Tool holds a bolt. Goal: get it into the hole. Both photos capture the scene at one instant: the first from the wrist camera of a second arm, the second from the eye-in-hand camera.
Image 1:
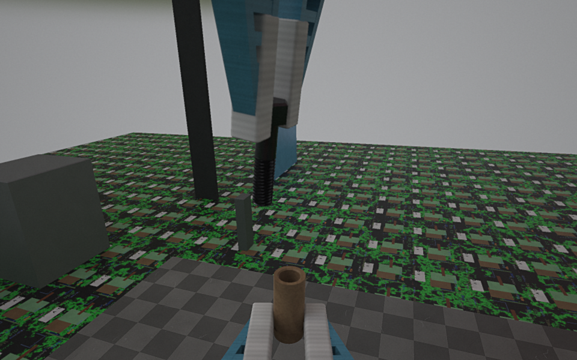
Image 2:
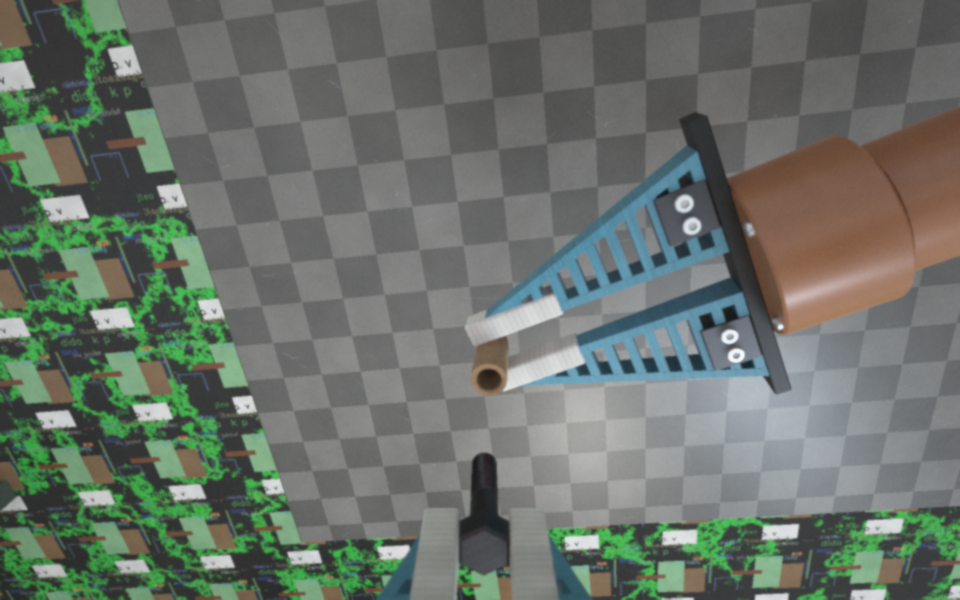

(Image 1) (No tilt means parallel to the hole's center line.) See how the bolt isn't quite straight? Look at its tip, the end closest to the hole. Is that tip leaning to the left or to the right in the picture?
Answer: Left
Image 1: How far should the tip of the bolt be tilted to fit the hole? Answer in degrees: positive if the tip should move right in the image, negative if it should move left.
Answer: +4°
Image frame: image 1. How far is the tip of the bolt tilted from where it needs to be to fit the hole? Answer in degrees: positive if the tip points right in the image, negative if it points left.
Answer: -4°
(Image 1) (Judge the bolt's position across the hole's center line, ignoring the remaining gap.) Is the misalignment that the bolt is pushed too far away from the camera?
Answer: Yes
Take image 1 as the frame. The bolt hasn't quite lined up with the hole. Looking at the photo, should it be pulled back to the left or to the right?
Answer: It should be pulled back to the right.
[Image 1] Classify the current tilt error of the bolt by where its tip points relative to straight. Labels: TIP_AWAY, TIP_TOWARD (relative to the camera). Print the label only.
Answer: TIP_AWAY
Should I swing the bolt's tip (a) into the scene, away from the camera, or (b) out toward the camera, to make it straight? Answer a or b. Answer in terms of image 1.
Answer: b
